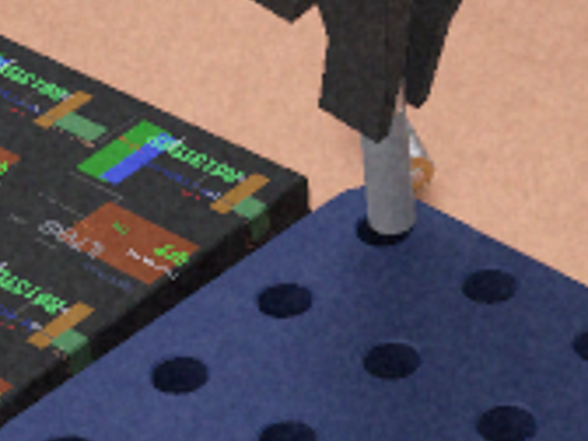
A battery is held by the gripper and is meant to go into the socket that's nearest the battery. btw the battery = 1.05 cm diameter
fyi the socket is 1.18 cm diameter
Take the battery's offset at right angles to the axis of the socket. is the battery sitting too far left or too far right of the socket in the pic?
too far right
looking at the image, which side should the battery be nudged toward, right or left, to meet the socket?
left
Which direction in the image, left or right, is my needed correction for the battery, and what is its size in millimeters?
Left, 2 mm
